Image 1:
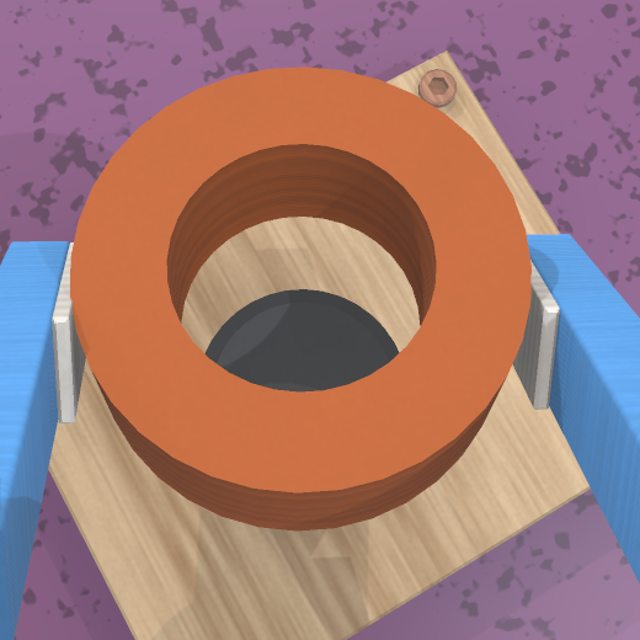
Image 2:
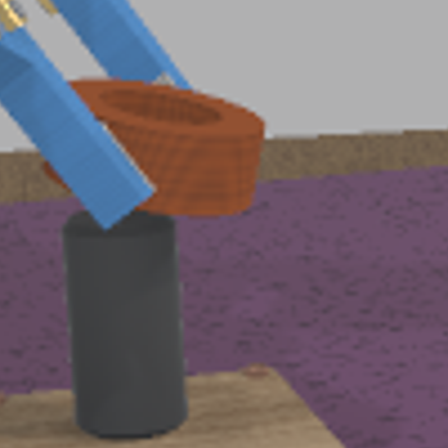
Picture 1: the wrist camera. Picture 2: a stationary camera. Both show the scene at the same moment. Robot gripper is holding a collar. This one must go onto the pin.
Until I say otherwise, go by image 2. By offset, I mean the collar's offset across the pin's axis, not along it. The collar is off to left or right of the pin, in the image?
Right
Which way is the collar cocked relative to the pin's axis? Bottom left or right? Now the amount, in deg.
left, 12.3°
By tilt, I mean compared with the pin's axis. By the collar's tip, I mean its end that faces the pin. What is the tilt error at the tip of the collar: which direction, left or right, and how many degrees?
Left, 12.3°
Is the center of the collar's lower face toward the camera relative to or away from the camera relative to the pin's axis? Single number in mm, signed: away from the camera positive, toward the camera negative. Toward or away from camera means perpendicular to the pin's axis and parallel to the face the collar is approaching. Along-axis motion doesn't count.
-1.7
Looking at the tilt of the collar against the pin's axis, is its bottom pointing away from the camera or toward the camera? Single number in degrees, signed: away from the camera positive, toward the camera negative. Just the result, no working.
1.7
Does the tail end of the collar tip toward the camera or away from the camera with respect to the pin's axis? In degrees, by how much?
toward, 1.7°
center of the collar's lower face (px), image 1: [301, 324]
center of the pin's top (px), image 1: [303, 393]
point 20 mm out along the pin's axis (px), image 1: [314, 375]
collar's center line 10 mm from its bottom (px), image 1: [301, 291]
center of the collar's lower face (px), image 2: [148, 185]
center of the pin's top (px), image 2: [118, 216]
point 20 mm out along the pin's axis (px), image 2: [112, 127]
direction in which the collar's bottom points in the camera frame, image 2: [-0.18, 0.92, 0.33]
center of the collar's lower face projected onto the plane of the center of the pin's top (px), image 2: [150, 216]
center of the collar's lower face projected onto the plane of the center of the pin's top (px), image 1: [298, 332]
